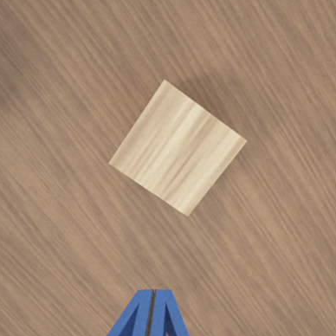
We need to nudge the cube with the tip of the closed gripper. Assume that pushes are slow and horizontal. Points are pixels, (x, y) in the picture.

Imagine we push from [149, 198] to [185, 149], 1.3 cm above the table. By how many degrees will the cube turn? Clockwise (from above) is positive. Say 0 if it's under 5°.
-37
